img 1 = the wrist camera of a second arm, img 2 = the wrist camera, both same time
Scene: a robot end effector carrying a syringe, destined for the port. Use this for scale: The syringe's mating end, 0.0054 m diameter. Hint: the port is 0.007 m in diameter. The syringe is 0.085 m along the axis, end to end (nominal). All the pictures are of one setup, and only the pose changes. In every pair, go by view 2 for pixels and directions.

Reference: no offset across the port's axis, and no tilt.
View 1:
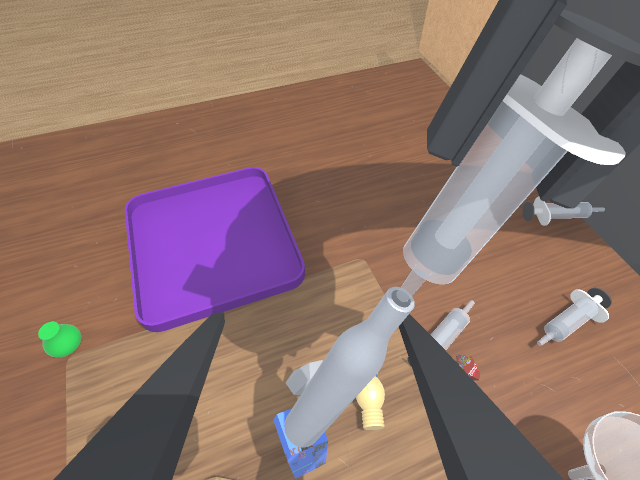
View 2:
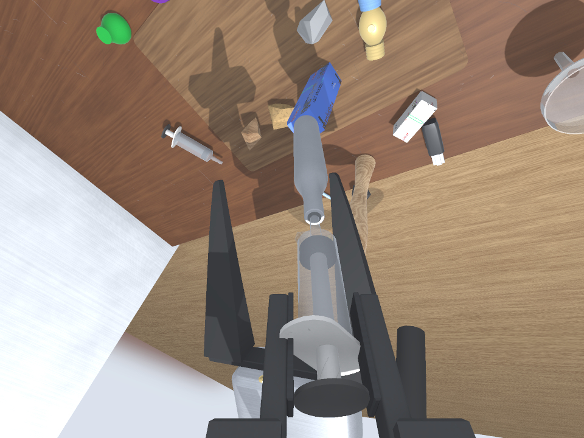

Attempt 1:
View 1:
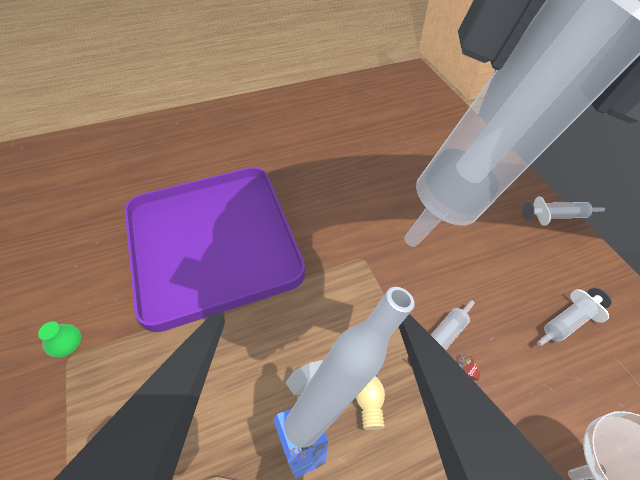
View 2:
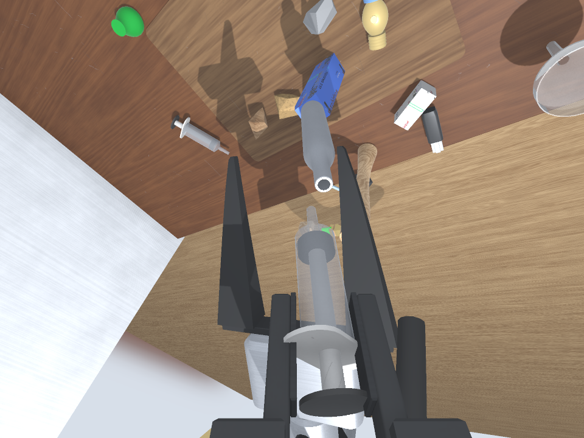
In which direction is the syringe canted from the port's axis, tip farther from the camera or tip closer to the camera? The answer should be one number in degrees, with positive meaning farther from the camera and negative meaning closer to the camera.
-7.0
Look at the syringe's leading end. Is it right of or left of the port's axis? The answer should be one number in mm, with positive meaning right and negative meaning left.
-8
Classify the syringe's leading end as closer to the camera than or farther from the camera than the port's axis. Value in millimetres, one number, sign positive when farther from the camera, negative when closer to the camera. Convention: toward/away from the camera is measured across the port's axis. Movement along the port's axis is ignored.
-2
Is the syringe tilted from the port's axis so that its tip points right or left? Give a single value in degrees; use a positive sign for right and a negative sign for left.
-1.4
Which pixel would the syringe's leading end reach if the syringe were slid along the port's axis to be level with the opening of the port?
(309,184)
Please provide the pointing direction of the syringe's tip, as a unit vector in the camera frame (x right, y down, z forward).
[-0.04, -0.69, 0.72]

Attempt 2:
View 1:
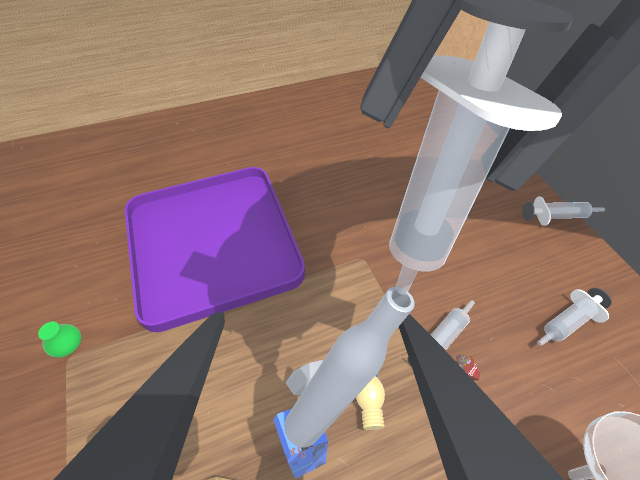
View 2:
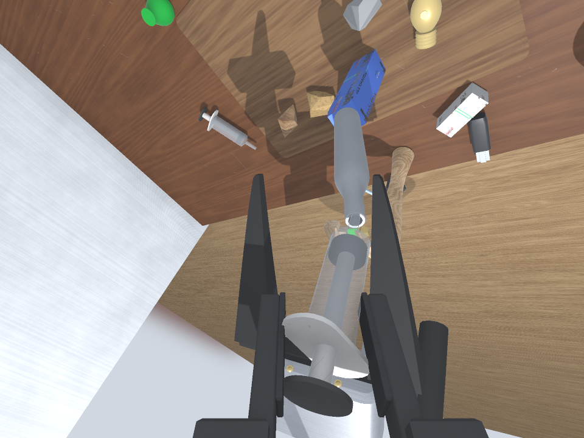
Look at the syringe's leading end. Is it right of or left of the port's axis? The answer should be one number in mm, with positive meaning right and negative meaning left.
0
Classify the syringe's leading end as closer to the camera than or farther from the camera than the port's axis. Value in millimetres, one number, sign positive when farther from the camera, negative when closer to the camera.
-3
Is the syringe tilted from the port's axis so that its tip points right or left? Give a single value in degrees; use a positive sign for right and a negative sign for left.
+10.7
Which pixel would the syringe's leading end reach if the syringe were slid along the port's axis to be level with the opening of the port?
(355,215)
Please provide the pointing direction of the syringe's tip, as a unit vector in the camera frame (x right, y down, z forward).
[0.29, -0.63, 0.72]

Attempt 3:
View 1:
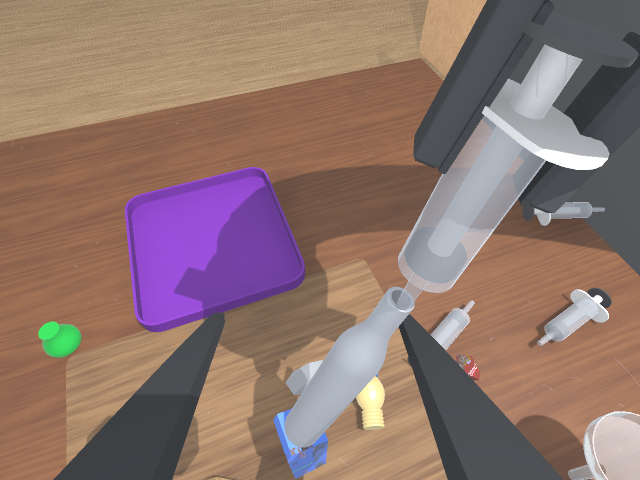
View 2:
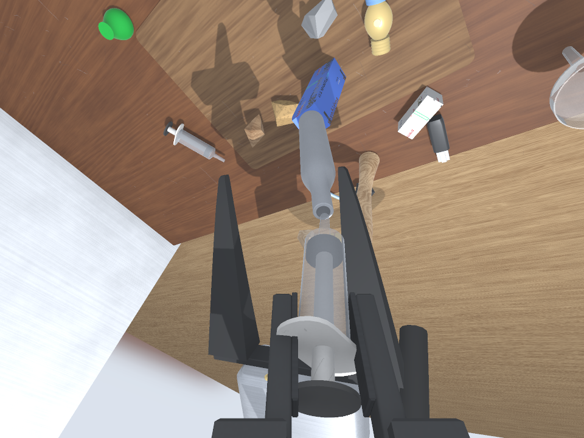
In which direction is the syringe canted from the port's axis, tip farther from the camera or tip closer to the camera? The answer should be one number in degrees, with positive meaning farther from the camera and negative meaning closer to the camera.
-0.8
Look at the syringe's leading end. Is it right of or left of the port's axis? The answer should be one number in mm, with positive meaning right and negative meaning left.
0
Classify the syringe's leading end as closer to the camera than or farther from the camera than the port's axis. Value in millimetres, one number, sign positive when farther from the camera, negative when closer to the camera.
+3
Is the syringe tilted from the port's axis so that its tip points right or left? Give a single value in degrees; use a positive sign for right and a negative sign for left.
+5.2
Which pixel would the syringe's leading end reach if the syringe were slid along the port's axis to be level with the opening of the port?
(324,216)
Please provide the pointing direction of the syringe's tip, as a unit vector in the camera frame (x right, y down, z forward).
[0.09, -0.62, 0.78]
